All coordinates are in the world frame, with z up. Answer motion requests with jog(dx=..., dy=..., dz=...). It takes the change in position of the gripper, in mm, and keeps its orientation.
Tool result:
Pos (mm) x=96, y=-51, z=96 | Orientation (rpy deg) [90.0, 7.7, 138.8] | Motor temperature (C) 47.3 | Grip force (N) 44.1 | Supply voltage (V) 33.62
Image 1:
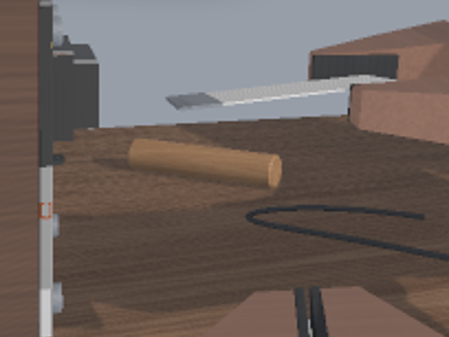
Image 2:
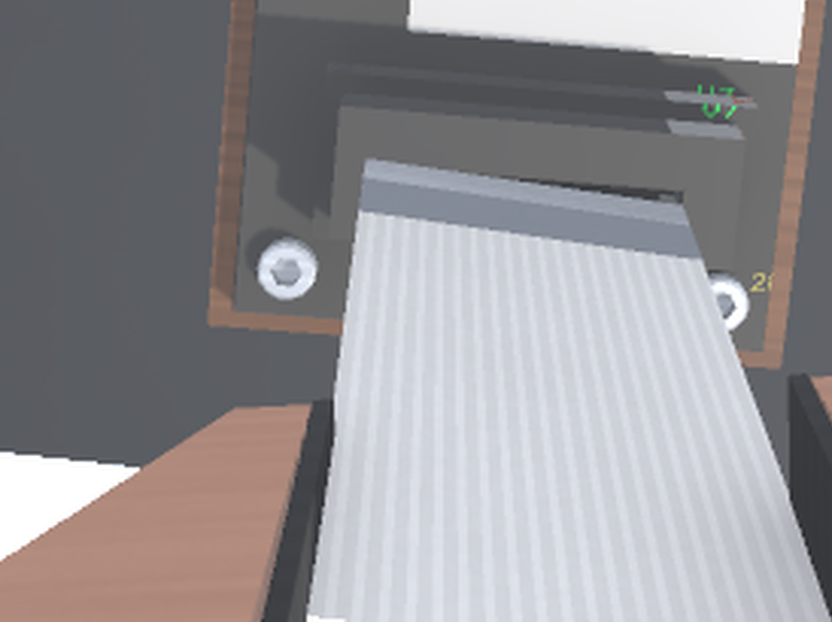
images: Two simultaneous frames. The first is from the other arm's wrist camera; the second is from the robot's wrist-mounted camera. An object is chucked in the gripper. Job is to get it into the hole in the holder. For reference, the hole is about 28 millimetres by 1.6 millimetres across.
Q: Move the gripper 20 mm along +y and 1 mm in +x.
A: jog(dx=1, dy=20, dz=0)
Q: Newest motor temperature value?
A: 47.3 C
